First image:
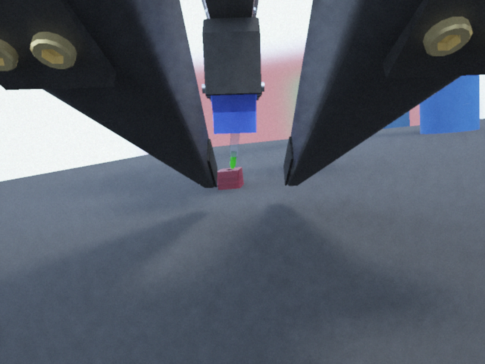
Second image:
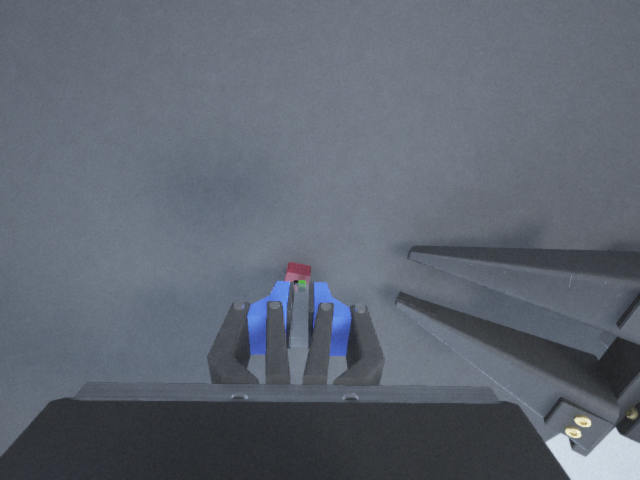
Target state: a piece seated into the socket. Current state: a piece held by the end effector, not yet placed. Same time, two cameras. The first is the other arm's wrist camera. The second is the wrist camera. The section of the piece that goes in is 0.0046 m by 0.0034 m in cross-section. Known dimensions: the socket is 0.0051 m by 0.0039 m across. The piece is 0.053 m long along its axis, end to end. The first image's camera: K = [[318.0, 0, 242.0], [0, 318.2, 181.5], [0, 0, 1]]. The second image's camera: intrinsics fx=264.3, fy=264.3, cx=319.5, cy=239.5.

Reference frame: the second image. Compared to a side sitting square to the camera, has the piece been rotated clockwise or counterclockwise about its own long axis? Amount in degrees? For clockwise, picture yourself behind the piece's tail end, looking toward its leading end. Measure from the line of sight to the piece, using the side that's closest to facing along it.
Hard to tell from this view: probably between 12° clockwise and 28° counterclockwise. I'd look again from closer, or from another side.
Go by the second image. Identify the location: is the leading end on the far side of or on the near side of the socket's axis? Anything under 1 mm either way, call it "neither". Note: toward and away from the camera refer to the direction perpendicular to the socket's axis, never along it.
near side
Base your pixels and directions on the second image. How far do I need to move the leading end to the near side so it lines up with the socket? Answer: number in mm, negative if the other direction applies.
-2.2
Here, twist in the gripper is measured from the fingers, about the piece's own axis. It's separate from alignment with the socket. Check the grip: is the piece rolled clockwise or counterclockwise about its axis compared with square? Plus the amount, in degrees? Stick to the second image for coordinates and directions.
Hard to tell from this view: somewhere between 9° clockwise and 23° counterclockwise. A closer look or another angle would help.
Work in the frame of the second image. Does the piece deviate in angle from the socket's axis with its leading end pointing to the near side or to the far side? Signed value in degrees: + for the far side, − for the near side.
12
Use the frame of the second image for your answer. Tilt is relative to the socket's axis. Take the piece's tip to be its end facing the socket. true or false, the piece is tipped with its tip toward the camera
false
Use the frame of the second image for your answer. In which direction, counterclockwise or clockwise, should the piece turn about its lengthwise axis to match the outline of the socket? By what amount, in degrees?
Unclear from this view: probably between 20° clockwise and 11° counterclockwise. I'd look again from closer, or from another side.
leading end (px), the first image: x=232, y=168
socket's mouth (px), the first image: x=229, y=169
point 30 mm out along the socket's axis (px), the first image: x=223, y=119
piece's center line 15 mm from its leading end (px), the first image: x=234, y=143
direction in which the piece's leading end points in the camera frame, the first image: [-0.09, 0.98, 0.17]
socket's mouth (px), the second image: x=296, y=282
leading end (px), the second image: x=302, y=281
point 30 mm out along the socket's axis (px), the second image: x=293, y=320
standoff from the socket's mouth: 0.8 mm
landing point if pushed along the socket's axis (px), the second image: x=302, y=280
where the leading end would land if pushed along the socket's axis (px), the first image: x=232, y=169
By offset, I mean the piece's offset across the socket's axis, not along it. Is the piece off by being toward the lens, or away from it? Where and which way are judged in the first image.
Toward the lens, 3.4 mm.
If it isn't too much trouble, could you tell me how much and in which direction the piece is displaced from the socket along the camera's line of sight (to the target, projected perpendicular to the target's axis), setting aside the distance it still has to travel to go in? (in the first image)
3.4 mm toward the camera
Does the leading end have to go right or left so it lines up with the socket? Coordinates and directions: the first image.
left
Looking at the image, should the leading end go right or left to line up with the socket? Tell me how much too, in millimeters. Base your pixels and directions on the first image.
left, 1.9 mm
